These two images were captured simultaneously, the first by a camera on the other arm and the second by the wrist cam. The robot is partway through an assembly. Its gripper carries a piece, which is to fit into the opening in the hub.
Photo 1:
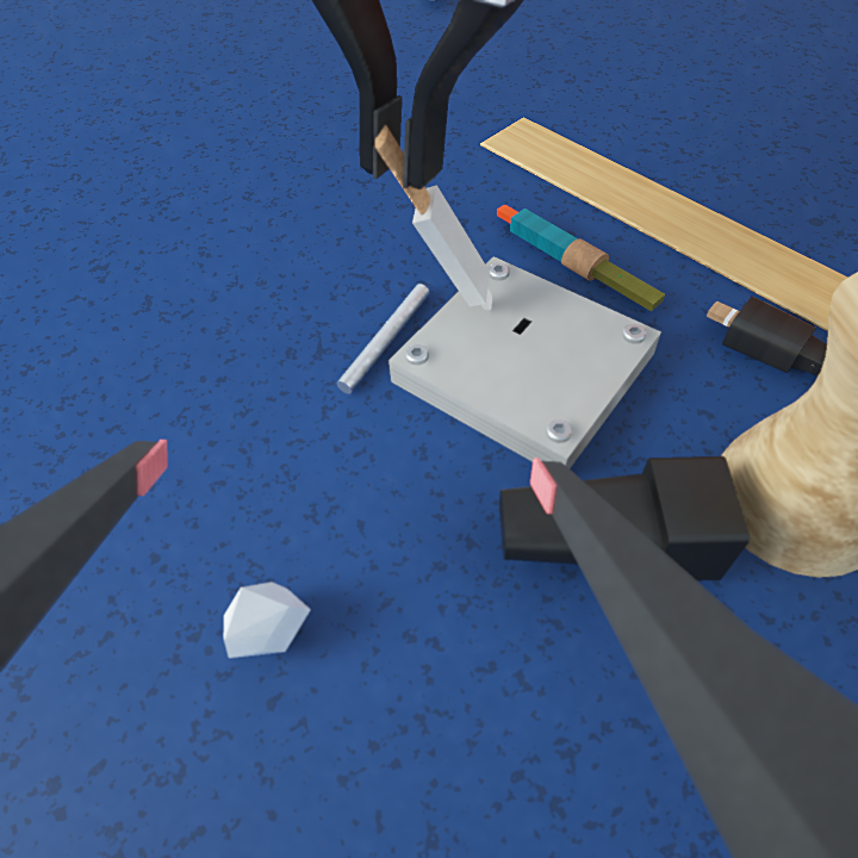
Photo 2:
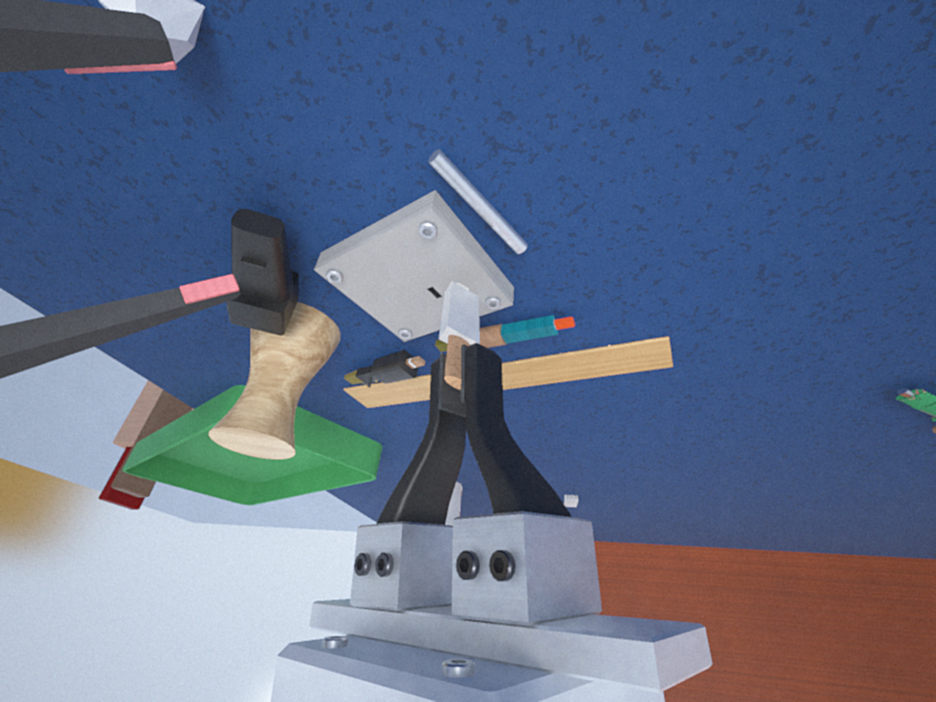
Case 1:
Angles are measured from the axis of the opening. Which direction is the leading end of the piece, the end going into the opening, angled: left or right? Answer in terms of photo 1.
right
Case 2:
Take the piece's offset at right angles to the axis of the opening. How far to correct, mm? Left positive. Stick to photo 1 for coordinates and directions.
-9.5 mm
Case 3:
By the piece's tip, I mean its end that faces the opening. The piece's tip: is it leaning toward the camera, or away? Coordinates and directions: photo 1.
away
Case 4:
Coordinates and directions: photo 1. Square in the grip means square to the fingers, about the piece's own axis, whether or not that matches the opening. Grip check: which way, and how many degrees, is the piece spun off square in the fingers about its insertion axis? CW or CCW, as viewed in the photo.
CCW 20°
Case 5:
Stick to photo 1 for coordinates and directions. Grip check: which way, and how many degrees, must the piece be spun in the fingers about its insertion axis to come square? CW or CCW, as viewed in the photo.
CW 20°
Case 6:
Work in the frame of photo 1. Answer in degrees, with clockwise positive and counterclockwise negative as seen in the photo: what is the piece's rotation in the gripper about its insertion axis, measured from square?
-20°
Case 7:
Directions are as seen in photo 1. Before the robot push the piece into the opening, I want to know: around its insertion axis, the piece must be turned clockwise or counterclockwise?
Clockwise
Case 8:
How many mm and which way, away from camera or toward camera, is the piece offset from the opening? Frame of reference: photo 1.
6.9 mm away from the camera.
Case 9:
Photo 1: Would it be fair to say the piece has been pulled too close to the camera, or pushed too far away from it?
pushed
